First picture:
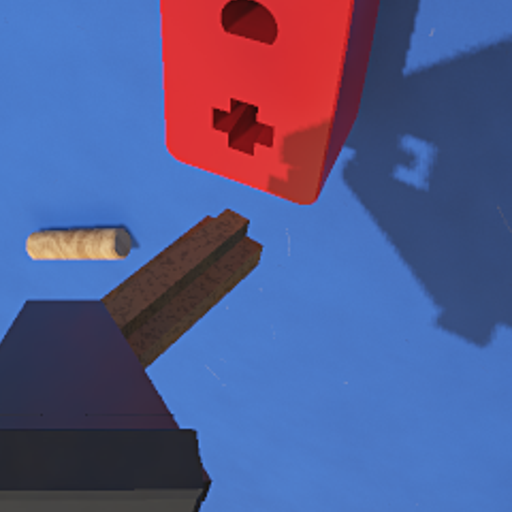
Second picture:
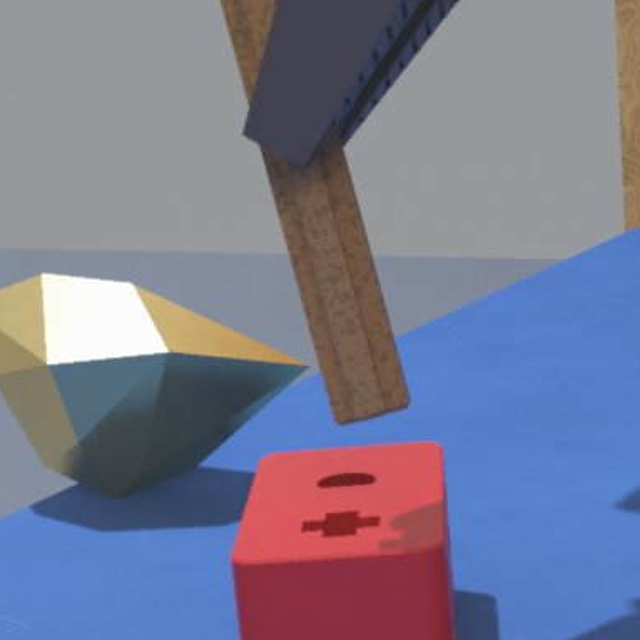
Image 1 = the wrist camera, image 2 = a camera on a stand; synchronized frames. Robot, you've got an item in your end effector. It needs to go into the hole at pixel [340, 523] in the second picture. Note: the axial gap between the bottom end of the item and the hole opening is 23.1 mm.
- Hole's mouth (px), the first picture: (242,127)
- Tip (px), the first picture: (235,237)
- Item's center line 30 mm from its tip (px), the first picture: (149,311)
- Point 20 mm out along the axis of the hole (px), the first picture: (206,183)
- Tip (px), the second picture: (374,417)
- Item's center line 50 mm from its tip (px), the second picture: (302,148)
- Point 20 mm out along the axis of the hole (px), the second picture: (331,423)
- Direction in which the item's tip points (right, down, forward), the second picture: [0.26, 0.96, 0.09]
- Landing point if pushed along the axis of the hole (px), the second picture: (384,536)
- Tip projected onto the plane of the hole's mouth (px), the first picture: (274,170)
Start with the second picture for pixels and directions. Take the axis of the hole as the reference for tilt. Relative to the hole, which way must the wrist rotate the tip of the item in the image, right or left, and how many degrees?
Left, 10 degrees
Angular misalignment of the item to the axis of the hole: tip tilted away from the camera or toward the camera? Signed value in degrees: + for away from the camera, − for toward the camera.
-13
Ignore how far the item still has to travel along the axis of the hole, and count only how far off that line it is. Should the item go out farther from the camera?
Yes
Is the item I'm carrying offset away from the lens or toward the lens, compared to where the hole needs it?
It's offset toward the lens.
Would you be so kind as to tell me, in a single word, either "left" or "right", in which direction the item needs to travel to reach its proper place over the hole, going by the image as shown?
left
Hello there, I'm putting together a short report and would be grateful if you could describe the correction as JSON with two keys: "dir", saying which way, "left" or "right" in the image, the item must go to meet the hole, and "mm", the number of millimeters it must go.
{"dir": "left", "mm": 8.0}
